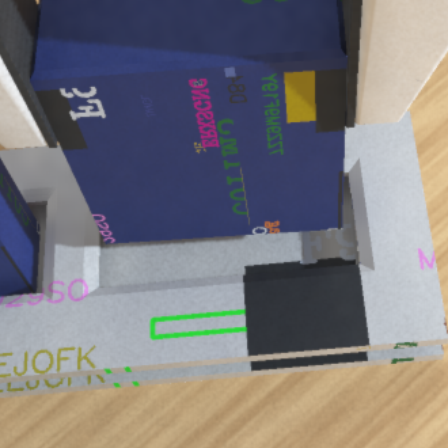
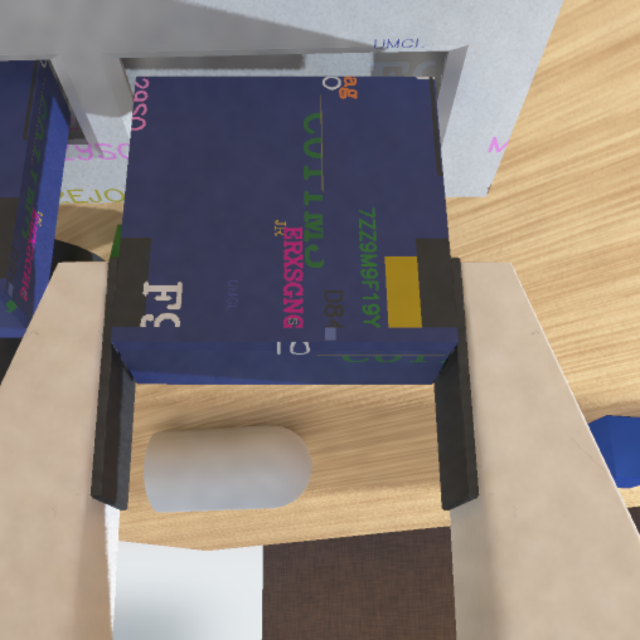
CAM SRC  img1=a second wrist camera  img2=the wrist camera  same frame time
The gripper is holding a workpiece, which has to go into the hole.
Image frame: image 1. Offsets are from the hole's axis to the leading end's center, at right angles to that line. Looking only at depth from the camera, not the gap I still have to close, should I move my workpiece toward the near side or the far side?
Toward the near side.
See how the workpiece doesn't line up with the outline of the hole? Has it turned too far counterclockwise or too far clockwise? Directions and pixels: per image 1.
clockwise
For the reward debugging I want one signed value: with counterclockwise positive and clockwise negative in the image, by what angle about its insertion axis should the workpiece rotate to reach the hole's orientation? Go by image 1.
2°
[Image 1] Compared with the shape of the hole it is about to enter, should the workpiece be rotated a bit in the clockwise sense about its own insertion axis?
No
